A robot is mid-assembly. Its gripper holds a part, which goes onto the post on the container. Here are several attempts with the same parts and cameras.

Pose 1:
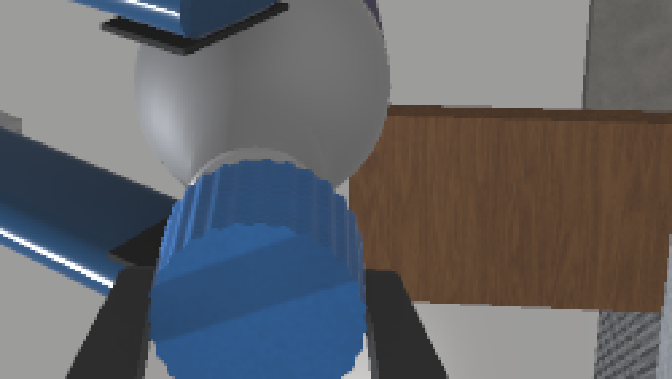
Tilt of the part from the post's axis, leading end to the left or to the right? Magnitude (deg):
right, 1°
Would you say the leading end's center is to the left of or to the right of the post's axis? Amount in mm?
right, 1.1 mm
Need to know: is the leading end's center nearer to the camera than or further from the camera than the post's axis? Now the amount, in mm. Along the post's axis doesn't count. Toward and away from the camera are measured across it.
nearer, 2.2 mm
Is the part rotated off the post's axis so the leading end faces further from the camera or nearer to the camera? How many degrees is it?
further, 1°
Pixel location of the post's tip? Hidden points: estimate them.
(255, 212)

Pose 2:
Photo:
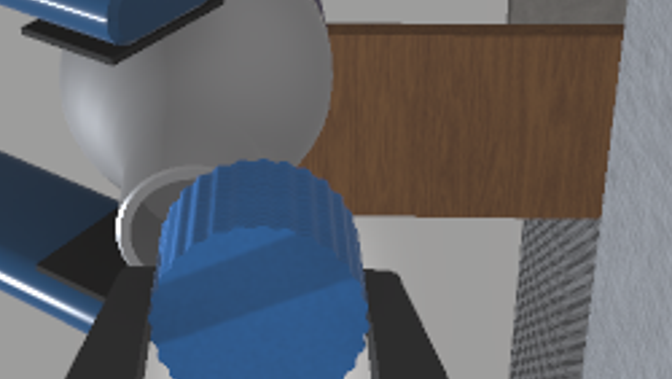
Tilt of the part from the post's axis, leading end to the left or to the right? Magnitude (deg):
right, 3°
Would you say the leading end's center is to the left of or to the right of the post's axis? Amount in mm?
right, 7.3 mm
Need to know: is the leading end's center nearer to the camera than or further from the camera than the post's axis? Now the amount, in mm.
further, 0.5 mm
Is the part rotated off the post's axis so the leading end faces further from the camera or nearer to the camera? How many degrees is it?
further, 4°
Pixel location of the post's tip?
(193, 233)
